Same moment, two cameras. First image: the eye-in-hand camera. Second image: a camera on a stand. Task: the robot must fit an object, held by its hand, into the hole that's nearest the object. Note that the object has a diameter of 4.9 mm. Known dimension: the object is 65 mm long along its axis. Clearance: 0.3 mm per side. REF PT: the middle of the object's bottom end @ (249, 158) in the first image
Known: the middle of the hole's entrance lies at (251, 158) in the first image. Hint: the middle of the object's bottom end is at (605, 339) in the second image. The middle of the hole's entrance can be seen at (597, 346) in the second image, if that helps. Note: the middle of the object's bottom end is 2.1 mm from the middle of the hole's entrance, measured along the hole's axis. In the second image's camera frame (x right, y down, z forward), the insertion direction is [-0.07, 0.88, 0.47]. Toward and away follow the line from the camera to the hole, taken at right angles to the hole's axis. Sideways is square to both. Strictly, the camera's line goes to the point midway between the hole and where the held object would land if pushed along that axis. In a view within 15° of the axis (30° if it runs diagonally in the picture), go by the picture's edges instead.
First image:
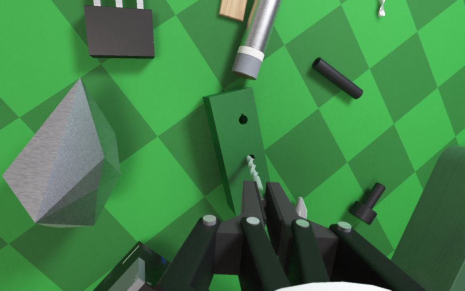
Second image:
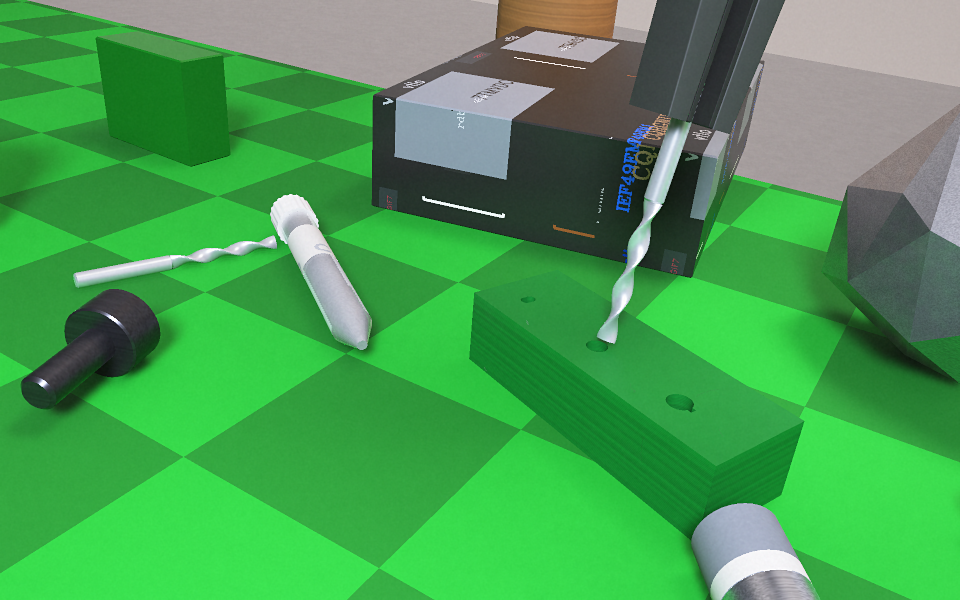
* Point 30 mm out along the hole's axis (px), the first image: (269, 169)
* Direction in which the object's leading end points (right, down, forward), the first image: [-0.03, -0.29, 0.96]
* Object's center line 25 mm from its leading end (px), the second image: (638, 245)
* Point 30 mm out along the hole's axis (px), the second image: (614, 236)
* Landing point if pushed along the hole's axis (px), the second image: (604, 346)
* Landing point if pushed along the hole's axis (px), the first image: (248, 157)
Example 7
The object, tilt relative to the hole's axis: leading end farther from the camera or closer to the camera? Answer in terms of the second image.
Closer
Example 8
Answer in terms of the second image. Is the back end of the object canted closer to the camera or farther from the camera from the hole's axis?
Farther
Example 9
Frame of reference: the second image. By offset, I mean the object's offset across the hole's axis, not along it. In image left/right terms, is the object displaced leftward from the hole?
No
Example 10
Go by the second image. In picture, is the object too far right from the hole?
Yes
